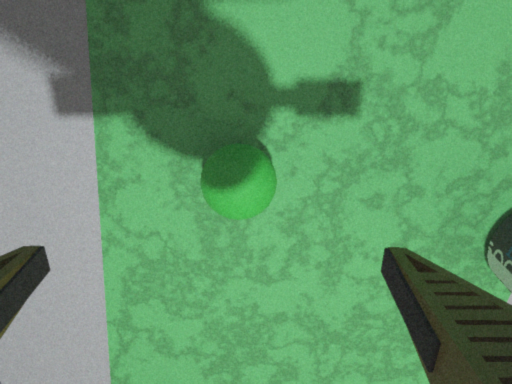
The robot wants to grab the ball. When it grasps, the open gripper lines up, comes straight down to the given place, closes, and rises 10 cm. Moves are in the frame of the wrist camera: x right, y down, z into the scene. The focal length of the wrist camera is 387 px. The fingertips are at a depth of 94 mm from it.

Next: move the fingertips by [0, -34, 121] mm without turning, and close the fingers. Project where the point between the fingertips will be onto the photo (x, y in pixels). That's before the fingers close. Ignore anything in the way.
[238, 160]

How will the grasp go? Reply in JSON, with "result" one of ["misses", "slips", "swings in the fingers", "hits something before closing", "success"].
{"result": "success"}

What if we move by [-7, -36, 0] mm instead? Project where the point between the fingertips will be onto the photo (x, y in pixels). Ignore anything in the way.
[188, 111]

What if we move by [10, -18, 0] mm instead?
[258, 184]

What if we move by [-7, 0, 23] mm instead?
[201, 245]

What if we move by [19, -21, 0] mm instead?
[292, 171]
